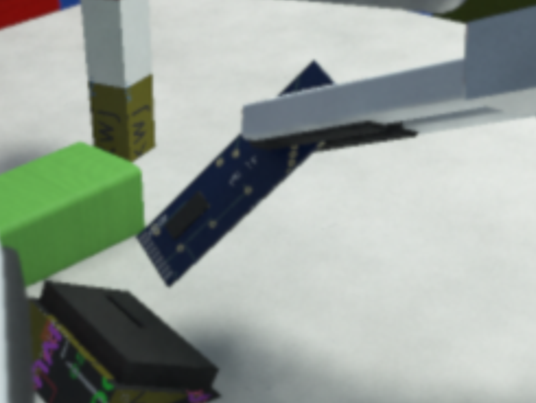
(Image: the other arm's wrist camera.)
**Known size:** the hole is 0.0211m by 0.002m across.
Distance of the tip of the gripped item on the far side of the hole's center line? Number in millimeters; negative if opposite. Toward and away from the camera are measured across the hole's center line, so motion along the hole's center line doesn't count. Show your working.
Tip at (152, 262), hole at (124, 310)
Gap along the axis ≈ 15.0 mm
Pushed straight in, it lands at (134, 307)
Its miss has a component of 6.0 px further from the camera
Scale that way ≈ 1.04 px/mm
Offset = 6.0 / 1.04 = 5.8 mm
Answer: 5.8
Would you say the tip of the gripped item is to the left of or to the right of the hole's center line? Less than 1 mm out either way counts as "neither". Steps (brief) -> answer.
Tip at (152, 262), hole at (124, 310)
Gap along the axis ≈ 15.0 mm
Pushed straight in, it lands at (134, 307)
Its miss has a component of 8.4 px to the right
Scale that way ≈ 3.37 px/mm
Offset = 8.4 / 3.37 = 2.5 mm
Answer: right
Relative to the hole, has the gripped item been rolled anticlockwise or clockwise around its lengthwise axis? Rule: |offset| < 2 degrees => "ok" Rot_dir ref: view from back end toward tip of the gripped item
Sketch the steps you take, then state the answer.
Across its tip, its midline runs from (136, 237) to (168, 287)
Matched to the hole, that would run from (140, 239) to (164, 286)
So it's rolled about 9° anticlockwise
Answer: anticlockwise
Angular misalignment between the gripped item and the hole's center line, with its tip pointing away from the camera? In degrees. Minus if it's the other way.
5
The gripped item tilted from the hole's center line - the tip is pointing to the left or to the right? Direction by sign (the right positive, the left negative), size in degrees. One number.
-23
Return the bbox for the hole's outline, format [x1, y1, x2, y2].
[104, 294, 145, 326]
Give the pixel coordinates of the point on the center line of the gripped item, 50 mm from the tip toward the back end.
(280, 137)
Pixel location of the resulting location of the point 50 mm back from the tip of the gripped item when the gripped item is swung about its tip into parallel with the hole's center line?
(217, 96)
